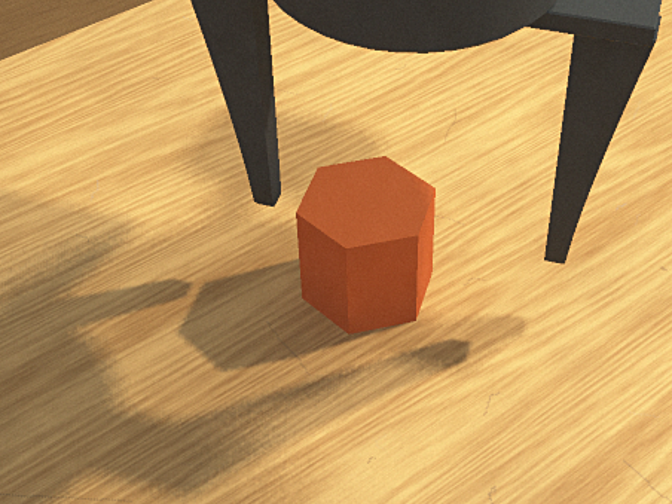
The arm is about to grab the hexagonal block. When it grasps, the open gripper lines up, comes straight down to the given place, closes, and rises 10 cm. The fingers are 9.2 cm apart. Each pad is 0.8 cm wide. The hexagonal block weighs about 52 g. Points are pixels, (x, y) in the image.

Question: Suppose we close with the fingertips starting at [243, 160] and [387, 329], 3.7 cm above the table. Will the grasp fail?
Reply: Yes
